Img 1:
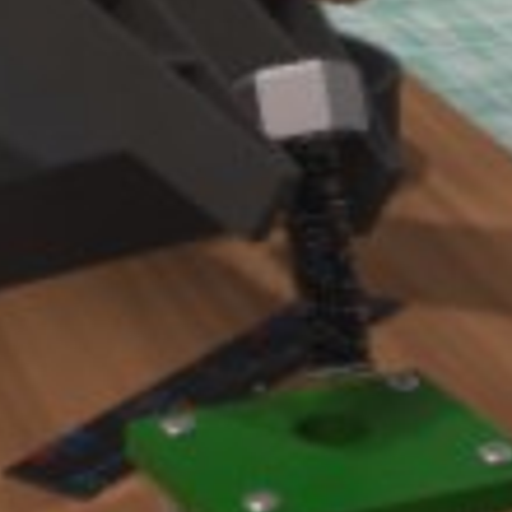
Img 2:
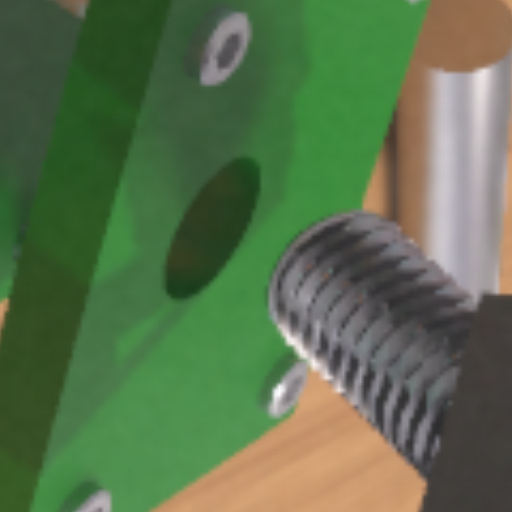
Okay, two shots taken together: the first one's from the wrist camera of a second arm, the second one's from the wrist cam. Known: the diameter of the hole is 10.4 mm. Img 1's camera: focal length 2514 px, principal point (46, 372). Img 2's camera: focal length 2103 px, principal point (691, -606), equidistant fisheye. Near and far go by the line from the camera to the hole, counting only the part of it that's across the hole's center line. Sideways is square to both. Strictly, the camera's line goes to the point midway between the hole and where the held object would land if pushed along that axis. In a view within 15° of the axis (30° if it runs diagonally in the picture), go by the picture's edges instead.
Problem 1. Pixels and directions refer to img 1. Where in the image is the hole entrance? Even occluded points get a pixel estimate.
(331, 429)

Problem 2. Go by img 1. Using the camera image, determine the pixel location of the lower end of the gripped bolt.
(342, 374)

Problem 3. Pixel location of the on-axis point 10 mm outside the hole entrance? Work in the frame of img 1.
(333, 363)

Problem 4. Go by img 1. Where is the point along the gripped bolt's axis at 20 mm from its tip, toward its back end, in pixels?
(318, 230)

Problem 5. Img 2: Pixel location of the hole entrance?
(213, 229)

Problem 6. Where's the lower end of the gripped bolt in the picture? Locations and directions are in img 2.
(333, 274)

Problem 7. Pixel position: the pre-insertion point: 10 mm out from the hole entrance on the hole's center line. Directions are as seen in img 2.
(347, 303)

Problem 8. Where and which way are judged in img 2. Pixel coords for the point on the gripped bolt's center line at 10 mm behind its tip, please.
(422, 360)

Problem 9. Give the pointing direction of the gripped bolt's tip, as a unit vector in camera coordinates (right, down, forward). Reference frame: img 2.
[-0.63, -0.20, 0.75]

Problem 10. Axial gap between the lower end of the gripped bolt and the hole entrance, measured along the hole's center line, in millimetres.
8 mm

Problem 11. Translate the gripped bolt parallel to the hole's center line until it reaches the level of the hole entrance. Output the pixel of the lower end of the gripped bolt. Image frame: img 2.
(221, 212)

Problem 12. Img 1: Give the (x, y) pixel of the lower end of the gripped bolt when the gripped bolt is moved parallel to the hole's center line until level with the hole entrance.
(340, 429)

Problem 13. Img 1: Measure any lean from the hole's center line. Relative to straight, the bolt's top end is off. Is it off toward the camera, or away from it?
away

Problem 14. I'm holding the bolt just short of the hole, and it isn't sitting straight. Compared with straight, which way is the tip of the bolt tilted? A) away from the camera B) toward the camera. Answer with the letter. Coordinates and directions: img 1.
B

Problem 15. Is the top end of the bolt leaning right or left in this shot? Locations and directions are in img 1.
Left.
